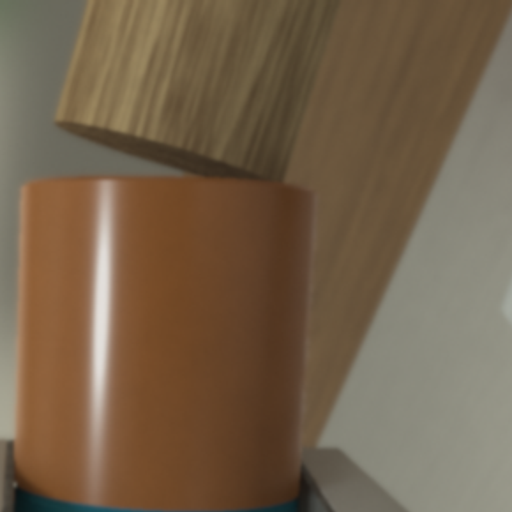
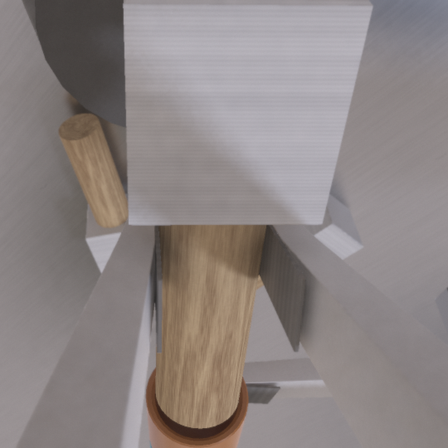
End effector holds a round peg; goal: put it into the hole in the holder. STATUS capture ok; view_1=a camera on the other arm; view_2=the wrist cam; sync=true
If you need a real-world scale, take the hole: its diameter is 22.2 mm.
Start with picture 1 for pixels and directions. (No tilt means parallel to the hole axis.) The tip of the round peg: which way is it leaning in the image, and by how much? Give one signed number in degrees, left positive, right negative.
14.4°

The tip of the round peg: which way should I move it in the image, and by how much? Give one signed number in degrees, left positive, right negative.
-14.4°
